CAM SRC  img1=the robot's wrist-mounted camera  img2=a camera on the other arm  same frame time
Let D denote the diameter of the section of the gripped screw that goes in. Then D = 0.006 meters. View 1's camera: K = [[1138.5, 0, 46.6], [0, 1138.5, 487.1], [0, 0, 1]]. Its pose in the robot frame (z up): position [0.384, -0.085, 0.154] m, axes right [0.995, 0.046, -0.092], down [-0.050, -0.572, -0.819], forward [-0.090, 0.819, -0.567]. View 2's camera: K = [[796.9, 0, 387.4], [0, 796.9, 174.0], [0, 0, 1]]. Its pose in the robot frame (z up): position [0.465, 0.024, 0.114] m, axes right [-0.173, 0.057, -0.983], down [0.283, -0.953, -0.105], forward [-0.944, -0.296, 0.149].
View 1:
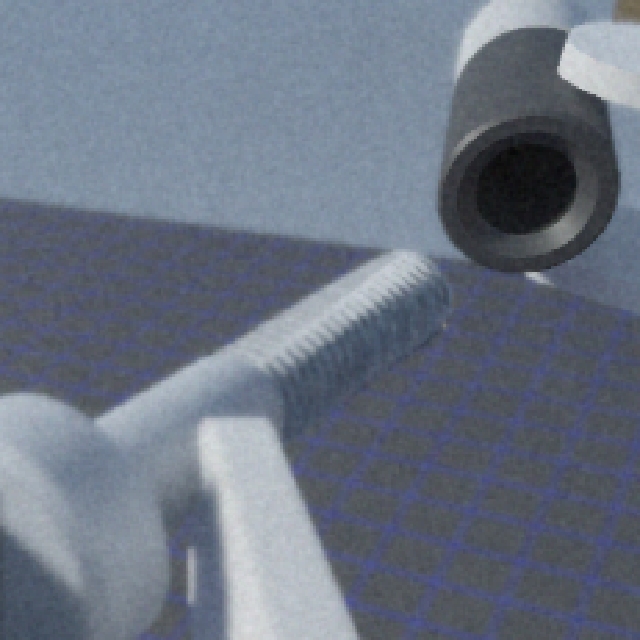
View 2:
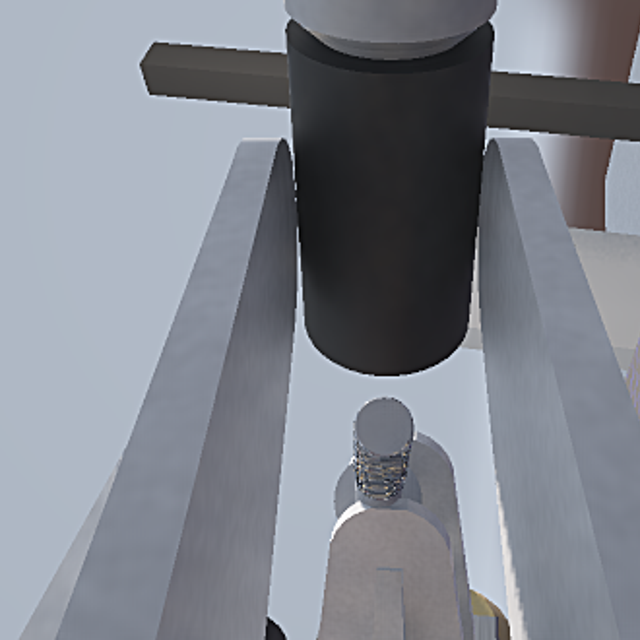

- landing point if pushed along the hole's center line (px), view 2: (385, 259)
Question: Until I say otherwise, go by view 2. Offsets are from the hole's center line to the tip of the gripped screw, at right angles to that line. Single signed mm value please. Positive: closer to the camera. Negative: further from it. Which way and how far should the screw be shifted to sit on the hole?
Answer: 6.9
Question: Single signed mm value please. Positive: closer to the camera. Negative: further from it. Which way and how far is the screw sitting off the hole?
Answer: -6.9
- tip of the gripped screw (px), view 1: (407, 297)
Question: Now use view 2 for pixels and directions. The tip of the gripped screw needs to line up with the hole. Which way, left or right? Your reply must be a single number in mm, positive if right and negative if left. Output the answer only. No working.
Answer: +0.1
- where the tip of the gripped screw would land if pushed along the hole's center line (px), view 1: (429, 176)
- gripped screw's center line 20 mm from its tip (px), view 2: (379, 476)
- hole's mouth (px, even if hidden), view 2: (386, 317)
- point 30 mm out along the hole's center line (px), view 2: (383, 549)
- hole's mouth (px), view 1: (525, 196)
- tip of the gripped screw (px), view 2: (384, 425)
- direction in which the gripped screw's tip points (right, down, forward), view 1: [0.66, -0.40, 0.64]
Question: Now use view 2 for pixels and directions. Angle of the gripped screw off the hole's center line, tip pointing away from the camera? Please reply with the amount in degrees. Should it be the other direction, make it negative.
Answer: -23
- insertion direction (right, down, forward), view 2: [0.01, -0.84, -0.55]
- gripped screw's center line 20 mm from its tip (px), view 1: (217, 420)
